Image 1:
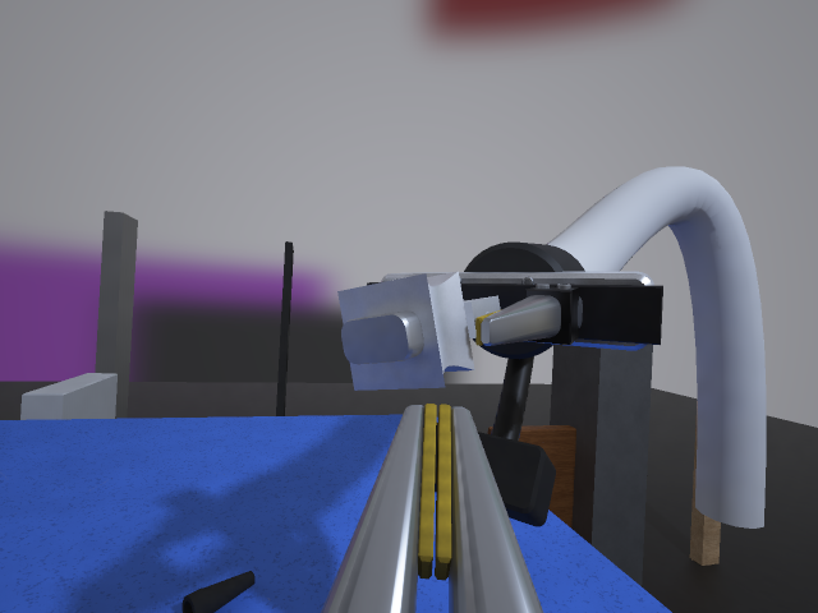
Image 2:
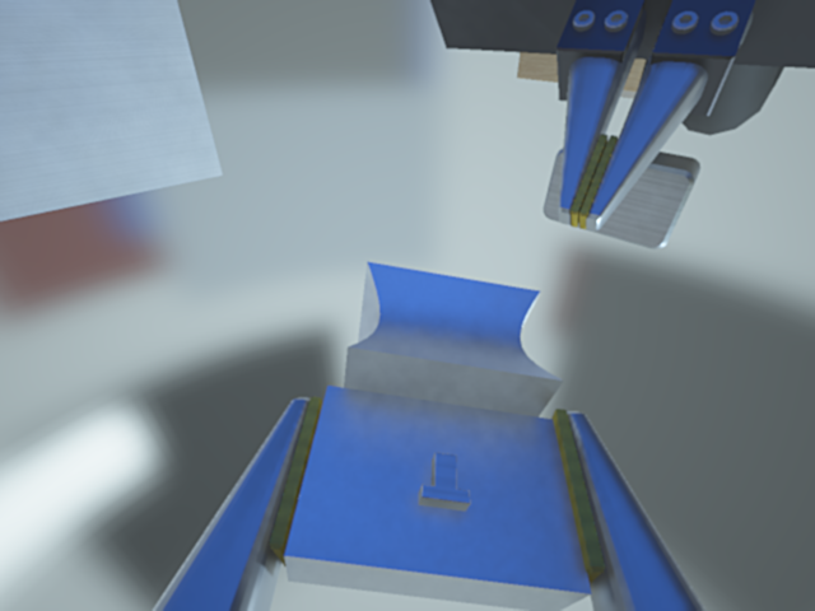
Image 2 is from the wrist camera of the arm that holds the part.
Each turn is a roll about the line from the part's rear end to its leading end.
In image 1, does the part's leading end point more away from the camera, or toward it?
Toward
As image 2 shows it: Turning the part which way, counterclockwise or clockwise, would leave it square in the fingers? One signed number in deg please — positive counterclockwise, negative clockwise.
10
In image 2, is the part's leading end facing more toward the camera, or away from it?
Away
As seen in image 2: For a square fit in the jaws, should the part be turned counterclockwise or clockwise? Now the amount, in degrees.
10° counterclockwise
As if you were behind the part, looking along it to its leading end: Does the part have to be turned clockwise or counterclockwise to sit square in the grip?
Counterclockwise
